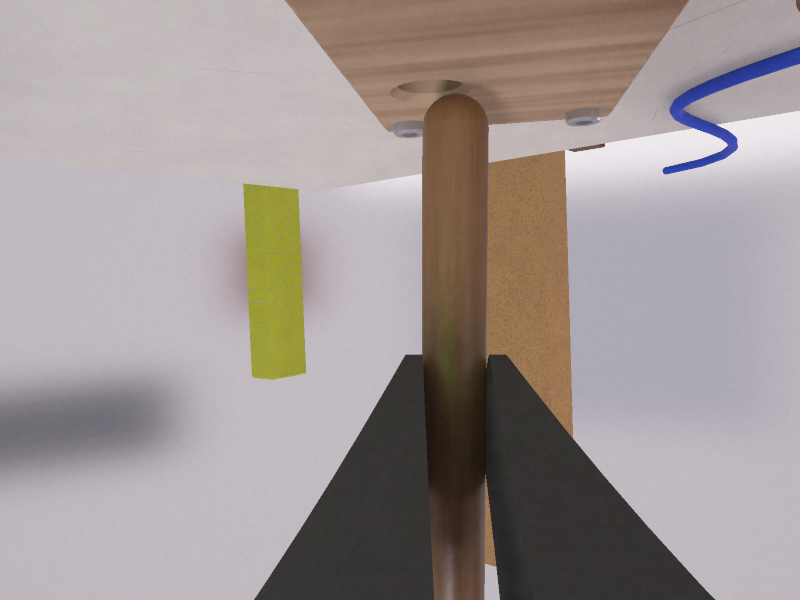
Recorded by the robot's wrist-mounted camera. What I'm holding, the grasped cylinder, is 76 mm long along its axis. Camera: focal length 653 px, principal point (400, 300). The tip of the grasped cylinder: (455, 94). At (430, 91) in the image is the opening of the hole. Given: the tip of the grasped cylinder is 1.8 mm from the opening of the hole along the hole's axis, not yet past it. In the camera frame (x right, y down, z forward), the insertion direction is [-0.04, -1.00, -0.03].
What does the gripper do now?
Tilt the grasped cylinder's rear end 2° to the right, pivoting on its tip. Move the grasped cylinder 4 mm to the left and 4 mm away from the viewer. Then push it straight in.
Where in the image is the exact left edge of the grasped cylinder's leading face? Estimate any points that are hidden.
(448, 95)
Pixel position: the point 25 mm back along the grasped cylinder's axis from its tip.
(454, 276)
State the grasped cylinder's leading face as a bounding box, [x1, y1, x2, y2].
[448, 93, 462, 96]
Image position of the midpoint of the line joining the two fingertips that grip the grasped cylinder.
(452, 391)
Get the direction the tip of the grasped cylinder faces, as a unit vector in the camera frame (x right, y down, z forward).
[0.00, -1.00, -0.07]
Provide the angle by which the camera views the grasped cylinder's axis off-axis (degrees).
76°
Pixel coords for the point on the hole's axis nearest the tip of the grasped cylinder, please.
(430, 104)
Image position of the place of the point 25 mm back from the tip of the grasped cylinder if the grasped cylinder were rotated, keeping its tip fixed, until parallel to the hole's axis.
(461, 276)
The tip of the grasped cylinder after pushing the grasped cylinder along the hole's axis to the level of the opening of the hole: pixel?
(455, 81)
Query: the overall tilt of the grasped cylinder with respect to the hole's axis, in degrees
3°
